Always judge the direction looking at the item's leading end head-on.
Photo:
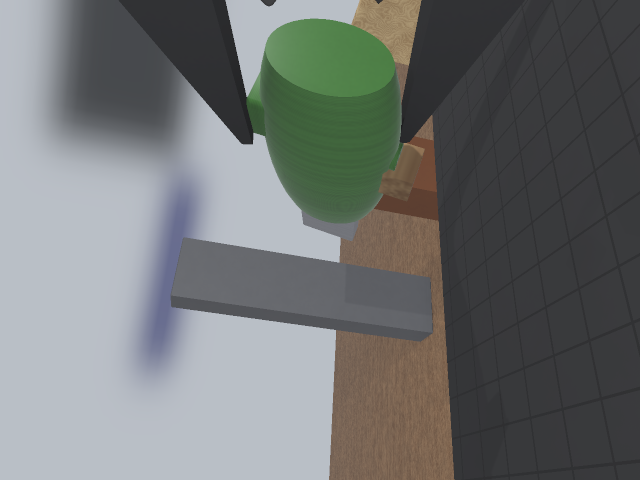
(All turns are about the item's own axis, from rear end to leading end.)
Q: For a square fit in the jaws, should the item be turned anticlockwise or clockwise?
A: clockwise

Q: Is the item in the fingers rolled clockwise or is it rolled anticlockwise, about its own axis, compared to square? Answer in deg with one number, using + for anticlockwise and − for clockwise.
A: 21

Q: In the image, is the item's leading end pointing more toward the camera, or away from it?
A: away
